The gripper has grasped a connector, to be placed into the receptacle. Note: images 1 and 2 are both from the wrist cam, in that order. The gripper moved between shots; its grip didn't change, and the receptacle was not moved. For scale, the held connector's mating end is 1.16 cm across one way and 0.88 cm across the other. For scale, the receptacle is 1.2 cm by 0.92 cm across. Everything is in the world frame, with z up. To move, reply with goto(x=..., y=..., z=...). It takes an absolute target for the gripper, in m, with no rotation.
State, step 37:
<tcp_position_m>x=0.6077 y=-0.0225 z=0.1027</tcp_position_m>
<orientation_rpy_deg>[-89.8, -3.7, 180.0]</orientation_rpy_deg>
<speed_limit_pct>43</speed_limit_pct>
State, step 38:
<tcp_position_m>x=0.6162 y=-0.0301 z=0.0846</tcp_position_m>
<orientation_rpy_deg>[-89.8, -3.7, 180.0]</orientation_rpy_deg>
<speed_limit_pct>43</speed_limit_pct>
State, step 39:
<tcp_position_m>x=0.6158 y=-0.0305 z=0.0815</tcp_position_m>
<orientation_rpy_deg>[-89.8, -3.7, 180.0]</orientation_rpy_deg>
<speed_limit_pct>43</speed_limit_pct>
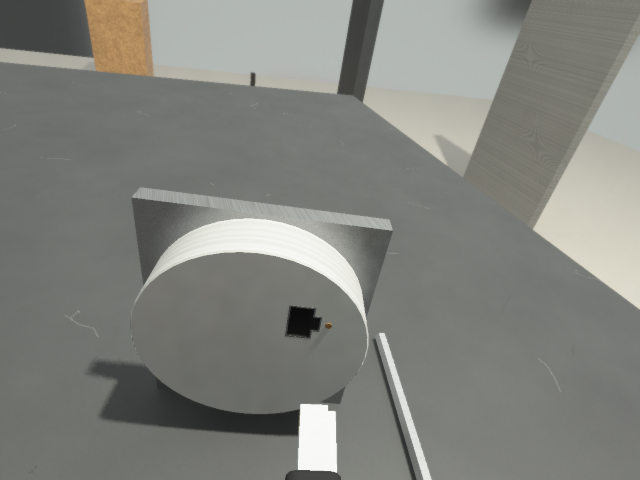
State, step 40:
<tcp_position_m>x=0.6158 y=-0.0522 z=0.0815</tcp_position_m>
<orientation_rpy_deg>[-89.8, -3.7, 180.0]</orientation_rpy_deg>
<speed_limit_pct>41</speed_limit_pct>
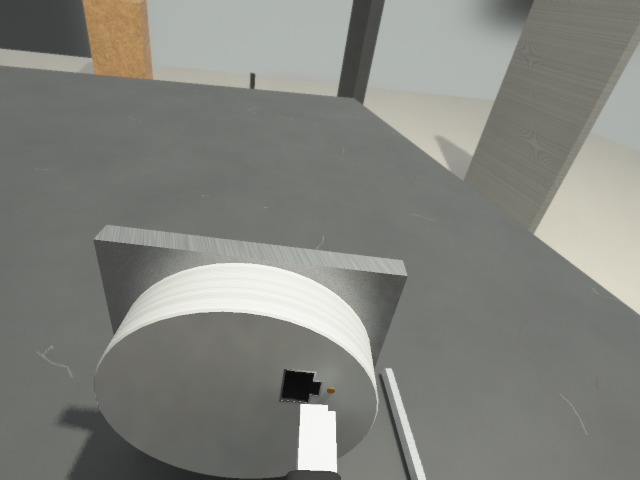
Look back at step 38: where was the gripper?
x=0.6162 y=-0.0301 z=0.0846
